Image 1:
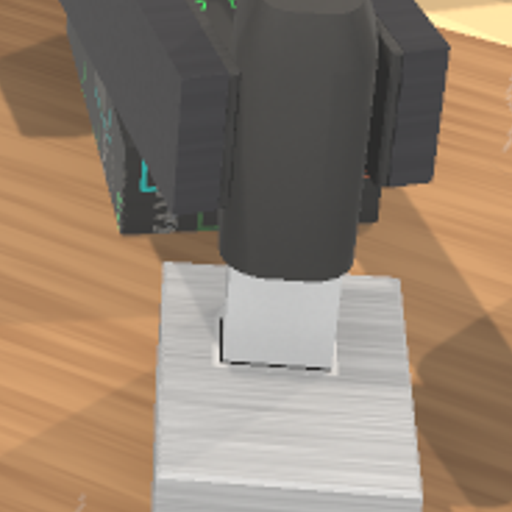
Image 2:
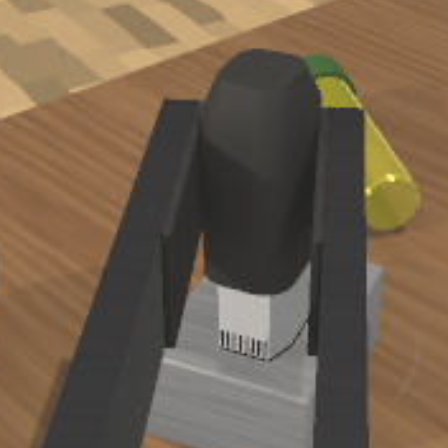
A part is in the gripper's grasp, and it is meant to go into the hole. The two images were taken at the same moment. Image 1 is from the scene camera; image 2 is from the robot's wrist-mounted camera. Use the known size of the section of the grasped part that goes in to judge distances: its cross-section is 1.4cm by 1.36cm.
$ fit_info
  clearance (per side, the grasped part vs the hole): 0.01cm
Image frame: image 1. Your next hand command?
It's lined up and straight, so slide it straight in.
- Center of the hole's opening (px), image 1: x=274, y=331
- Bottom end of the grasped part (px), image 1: x=275, y=330
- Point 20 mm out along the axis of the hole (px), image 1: x=286, y=204
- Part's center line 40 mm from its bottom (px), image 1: x=301, y=67
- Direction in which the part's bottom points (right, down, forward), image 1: [0.00, 0.87, 0.50]
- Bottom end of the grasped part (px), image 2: x=259, y=330
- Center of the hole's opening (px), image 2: x=259, y=331
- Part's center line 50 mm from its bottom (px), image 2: x=262, y=79
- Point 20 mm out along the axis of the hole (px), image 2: x=261, y=238
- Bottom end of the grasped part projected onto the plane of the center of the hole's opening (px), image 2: x=259, y=331
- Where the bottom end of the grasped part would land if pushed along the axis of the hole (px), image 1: x=275, y=331
